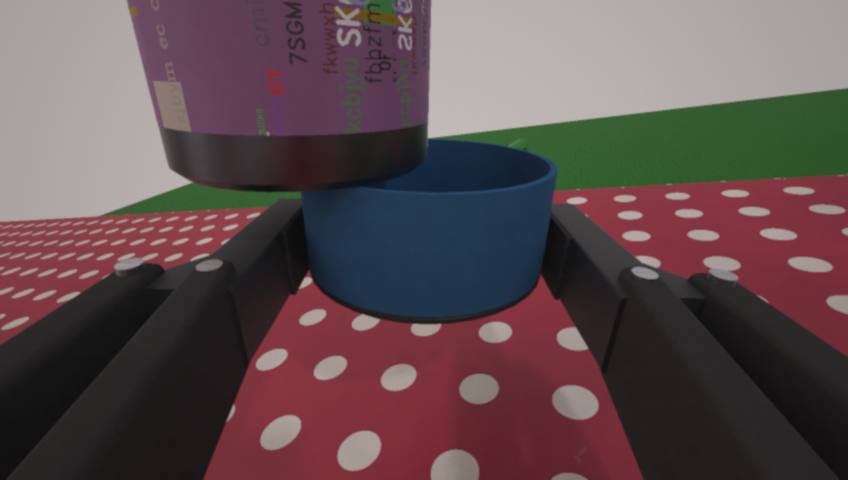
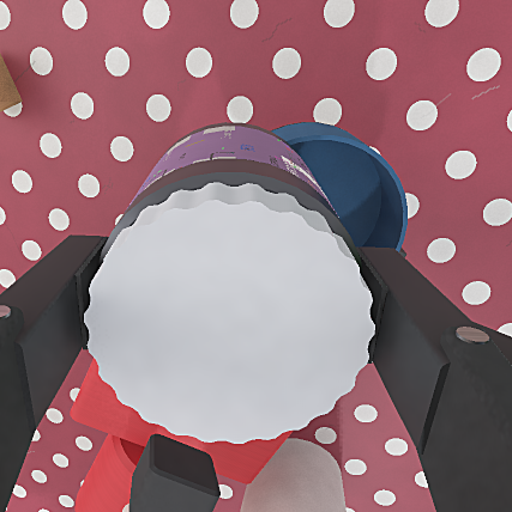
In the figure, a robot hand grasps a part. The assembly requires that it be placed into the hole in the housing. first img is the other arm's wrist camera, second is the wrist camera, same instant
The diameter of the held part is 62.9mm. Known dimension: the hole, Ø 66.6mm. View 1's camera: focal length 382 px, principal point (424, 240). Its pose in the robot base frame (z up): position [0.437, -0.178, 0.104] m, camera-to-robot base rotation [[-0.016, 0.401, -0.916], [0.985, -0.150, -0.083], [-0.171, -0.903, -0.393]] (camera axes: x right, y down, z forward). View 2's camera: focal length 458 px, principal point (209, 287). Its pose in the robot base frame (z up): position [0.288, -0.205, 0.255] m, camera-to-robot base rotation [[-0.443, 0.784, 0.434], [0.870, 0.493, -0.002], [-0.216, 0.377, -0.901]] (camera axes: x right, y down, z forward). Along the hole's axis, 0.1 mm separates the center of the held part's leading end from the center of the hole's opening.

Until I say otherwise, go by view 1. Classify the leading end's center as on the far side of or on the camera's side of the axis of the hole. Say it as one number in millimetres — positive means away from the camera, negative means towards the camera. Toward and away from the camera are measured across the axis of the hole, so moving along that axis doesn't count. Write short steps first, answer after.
View 1: leading end at (309, 160), hole at (427, 158)
View 2: leading end at (230, 209), hole at (312, 230)
Let g be the gap along the axis, d the offset away from view 1's camera, and s the offset to the right in view 1
s ≈ -32.1 mm
In view 1 it looks -1.2 mm out along the axis: 0.98 g + 0.2 d + 0.03 s = -1.2
In view 2 it looks -19.4 mm out along the axis: 0.39 g - 0.66 d + 0.65 s = -19.4
Solving: g = 0.2 mm, d = -2.1 mm
Answer: -2.1

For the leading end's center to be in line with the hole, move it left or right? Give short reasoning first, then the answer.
Leading end at (309, 160), hole at (427, 158)
Gap along the axis ≈ 0.1 mm
Pushed straight in, it lands at (309, 160)
Its miss has a component of 118.5 px left
Scale that way ≈ 3.69 px/mm
Offset = 118.5 / 3.69 = 32.1 mm
Answer: Right
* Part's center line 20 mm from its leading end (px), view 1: (300, 78)
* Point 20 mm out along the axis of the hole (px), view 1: (429, 81)
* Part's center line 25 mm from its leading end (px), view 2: (229, 233)
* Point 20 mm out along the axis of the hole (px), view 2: (321, 251)
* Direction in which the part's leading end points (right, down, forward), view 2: [0.05, -0.46, 0.88]
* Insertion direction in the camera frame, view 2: [0.05, -0.46, 0.88]
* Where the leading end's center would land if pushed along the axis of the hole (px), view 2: (230, 209)

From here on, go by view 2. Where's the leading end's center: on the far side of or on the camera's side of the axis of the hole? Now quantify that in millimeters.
15.7 mm to the camera's side
